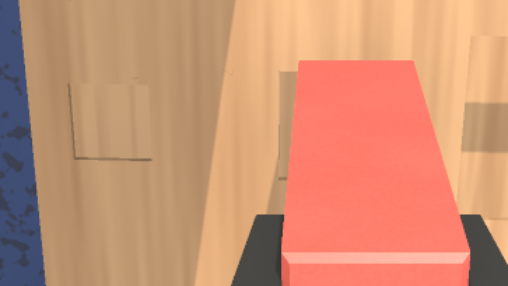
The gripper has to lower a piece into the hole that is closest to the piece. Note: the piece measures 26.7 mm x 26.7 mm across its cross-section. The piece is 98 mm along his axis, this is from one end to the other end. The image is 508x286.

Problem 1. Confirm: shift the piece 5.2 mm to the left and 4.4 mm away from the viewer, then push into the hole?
Not yet. Swing the piece's tail end 4° toward the viewer, pivoting on its leading end. Then make that move, and guide it straight in.
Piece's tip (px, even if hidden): [355, 112]
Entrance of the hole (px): [334, 128]
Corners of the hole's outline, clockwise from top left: [279, 71], [394, 73], [388, 182], [278, 179]
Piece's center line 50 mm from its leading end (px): [362, 199]
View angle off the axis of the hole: 16°
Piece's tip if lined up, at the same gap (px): [335, 132]
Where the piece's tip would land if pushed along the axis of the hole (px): [354, 108]
